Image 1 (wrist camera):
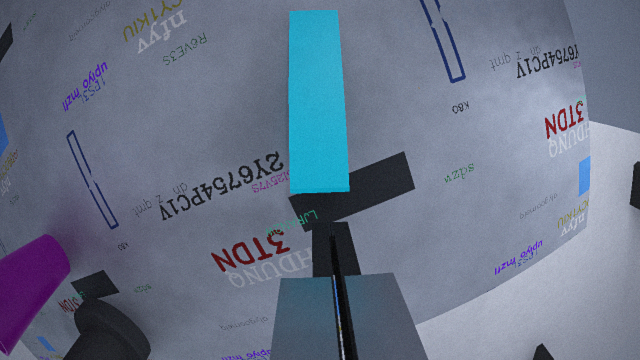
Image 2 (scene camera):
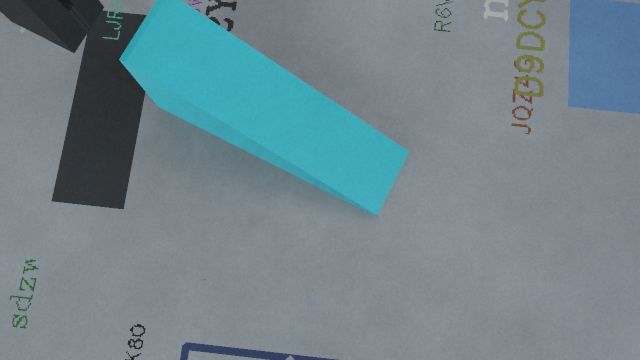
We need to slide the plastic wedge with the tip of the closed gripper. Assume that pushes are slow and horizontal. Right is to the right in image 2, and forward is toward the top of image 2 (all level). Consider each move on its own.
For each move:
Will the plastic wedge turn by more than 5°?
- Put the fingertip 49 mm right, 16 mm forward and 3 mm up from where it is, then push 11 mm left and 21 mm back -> Yes
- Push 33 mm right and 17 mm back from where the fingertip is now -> No
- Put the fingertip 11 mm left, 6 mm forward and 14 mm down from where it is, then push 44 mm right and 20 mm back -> No
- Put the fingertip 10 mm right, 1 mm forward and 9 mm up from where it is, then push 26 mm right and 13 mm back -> No
